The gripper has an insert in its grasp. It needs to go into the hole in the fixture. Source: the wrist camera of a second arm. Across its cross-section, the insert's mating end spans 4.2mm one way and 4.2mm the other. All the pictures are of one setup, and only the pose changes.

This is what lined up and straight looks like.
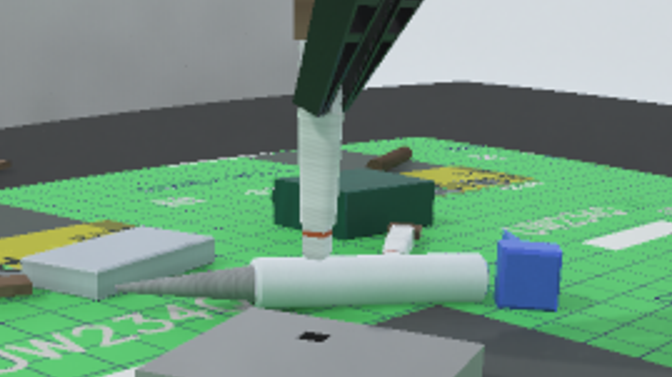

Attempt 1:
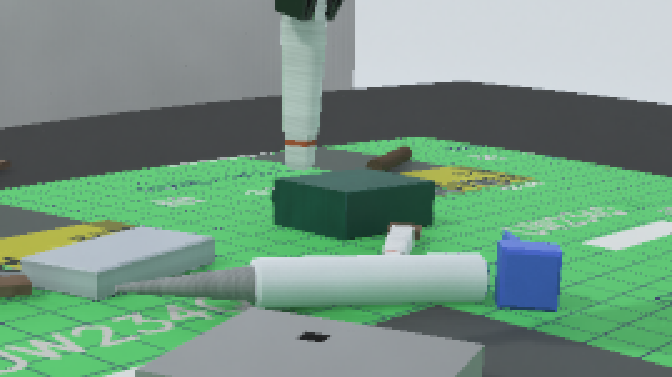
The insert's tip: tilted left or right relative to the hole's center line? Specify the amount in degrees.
left, 1.2°
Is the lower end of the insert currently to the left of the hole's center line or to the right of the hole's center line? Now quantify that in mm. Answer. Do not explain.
left, 3.6 mm
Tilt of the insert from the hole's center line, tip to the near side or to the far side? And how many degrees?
near side, 0.7°

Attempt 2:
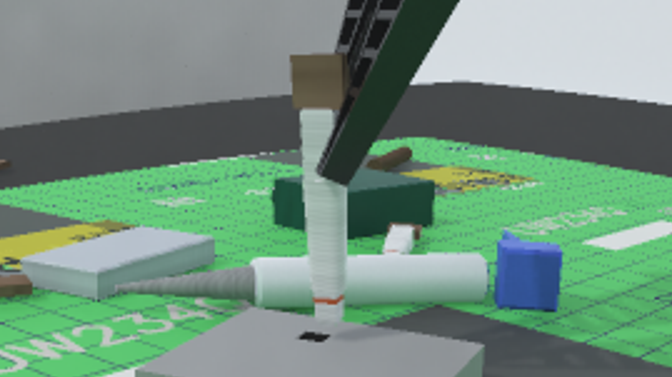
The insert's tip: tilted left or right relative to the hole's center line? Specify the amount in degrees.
right, 3.8°
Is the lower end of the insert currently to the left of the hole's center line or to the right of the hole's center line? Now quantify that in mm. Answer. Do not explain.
right, 2.8 mm

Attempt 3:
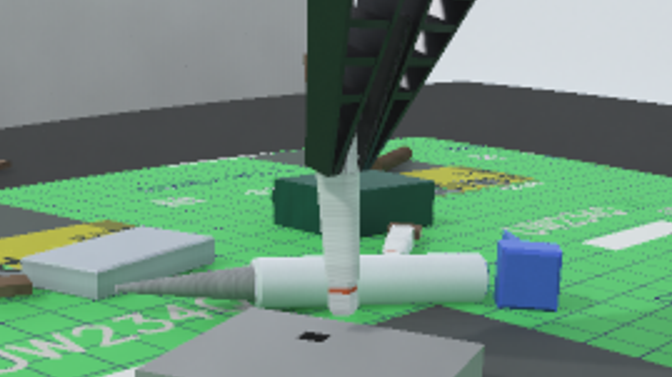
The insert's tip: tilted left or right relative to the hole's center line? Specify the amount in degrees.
right, 4.6°
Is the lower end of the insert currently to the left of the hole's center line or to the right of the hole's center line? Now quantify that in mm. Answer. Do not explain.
right, 5.5 mm
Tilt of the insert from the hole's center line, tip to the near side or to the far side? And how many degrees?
near side, 3.9°

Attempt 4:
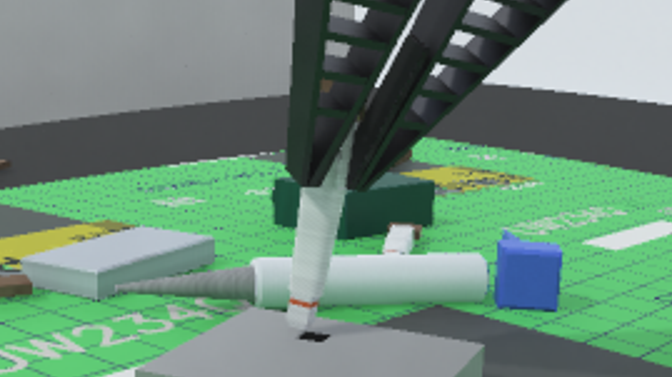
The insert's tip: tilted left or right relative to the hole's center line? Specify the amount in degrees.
left, 8.2°
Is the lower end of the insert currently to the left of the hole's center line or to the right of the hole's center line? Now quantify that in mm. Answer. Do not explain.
left, 2.8 mm
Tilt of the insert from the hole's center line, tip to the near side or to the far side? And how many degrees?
near side, 3.1°

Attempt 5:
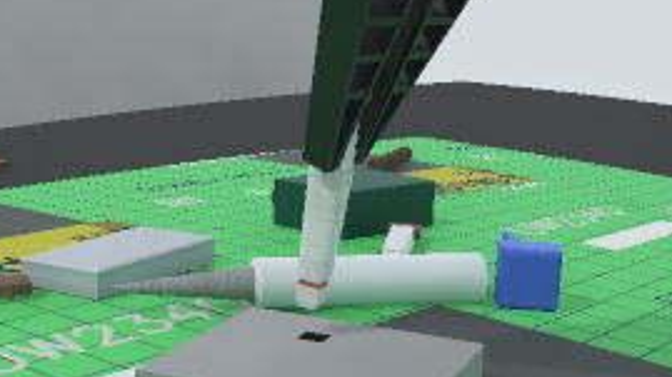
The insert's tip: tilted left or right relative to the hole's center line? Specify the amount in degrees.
left, 7.1°
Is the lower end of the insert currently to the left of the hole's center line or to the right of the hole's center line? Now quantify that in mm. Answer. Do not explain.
left, 1.1 mm
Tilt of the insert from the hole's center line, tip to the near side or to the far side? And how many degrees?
far side, 1.5°

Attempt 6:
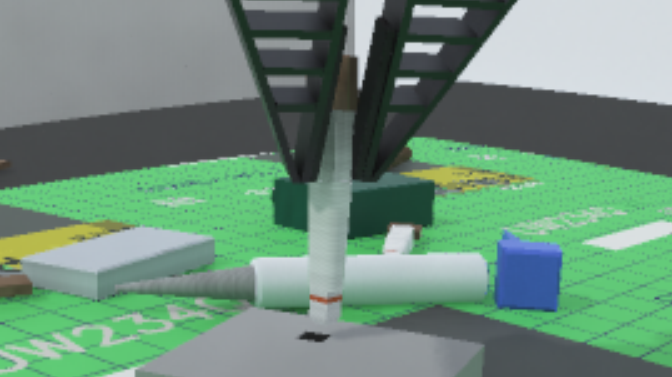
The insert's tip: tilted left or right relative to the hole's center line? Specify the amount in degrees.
left, 0.1°
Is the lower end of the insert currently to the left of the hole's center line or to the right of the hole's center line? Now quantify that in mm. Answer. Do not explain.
right, 1.9 mm
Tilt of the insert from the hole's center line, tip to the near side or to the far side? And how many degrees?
0.0°

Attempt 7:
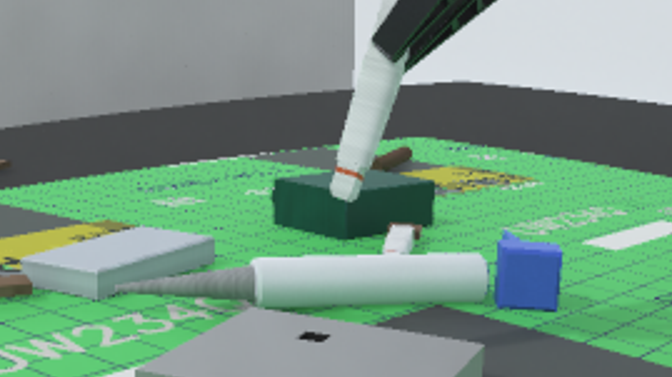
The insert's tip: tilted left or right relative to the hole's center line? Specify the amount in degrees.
left, 16.1°
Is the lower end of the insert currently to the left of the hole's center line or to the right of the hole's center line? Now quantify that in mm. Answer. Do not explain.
right, 4.2 mm
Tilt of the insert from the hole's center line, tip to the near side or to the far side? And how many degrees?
near side, 14.2°
